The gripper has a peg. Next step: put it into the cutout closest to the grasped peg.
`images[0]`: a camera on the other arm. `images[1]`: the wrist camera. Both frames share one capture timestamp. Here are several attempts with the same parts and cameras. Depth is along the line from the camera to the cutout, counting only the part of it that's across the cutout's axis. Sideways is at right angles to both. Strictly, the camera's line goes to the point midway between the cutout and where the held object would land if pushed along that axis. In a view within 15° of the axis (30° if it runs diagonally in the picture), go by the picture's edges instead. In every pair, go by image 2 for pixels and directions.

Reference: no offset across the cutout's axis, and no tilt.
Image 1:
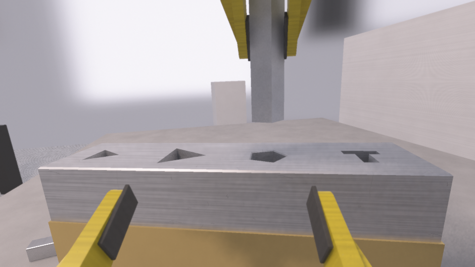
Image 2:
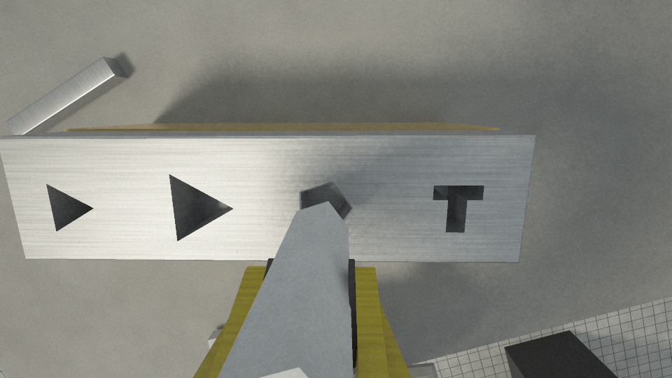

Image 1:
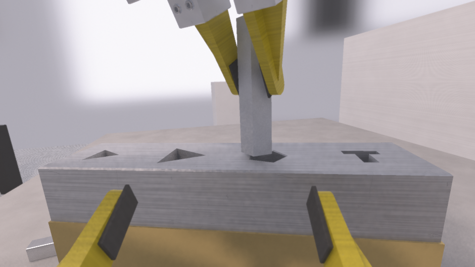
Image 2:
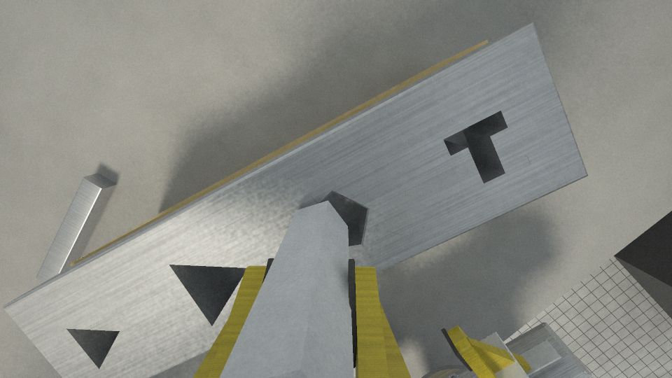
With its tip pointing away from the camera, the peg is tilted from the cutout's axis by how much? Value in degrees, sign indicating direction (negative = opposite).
0
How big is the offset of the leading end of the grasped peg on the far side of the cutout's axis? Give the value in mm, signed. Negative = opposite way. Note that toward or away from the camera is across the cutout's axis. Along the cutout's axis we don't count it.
1
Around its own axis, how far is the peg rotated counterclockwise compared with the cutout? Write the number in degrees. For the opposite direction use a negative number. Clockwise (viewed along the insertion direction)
-28
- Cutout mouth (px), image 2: (338, 223)
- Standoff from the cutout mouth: 2 mm

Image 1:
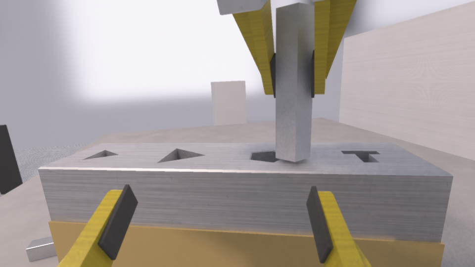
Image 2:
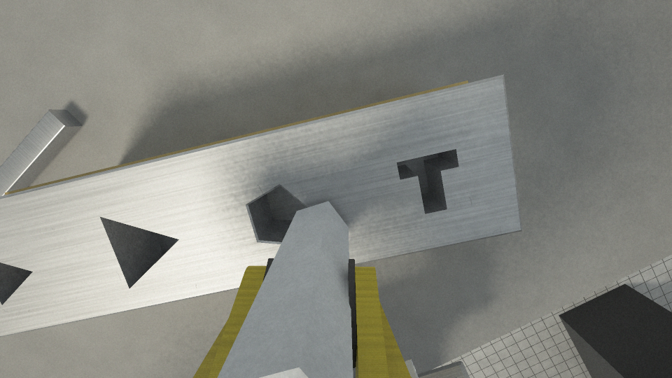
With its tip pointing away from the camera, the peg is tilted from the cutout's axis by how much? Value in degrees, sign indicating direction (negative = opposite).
0
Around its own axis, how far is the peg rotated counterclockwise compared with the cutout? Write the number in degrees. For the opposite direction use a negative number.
-13
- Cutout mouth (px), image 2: (278, 217)
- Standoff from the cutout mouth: 2 mm

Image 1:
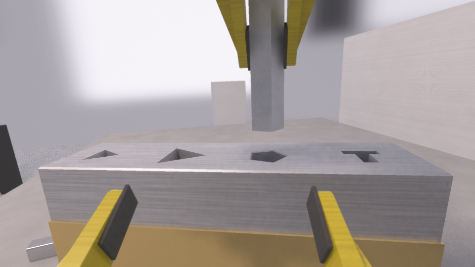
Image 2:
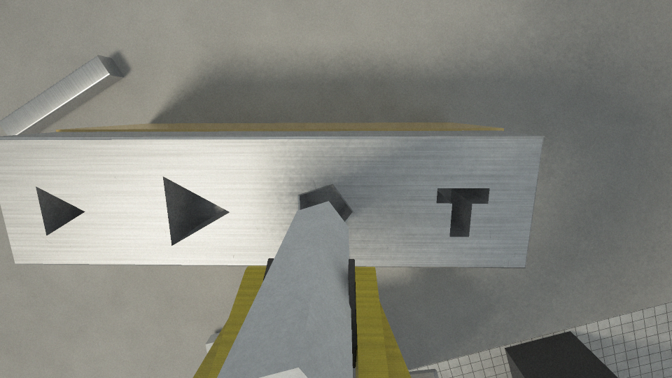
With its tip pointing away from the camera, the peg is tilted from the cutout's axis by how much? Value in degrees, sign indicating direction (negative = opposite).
0
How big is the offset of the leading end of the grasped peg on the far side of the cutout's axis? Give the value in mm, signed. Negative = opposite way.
0
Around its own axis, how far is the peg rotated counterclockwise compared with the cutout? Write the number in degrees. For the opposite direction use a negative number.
0
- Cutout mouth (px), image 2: (323, 212)
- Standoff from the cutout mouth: 16 mm

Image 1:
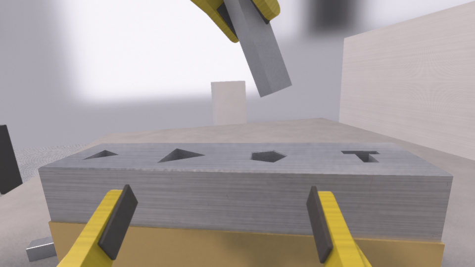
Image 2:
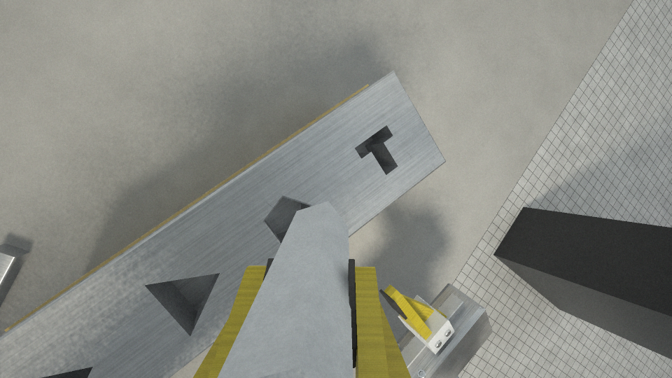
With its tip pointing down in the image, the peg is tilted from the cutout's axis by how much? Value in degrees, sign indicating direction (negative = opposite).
-10
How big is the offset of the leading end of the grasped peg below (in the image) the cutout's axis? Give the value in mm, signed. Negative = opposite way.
-4
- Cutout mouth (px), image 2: (290, 221)
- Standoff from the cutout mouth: 37 mm

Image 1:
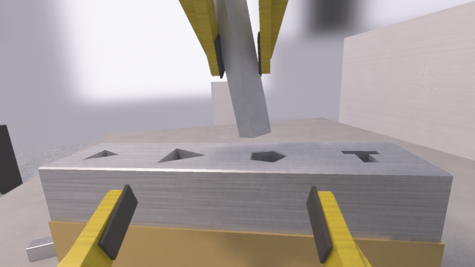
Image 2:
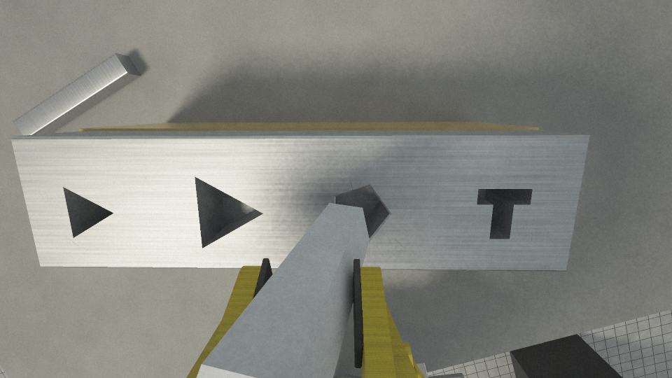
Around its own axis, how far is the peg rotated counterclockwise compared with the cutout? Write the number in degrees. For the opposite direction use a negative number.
-23
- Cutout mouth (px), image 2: (359, 214)
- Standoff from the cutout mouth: 13 mm
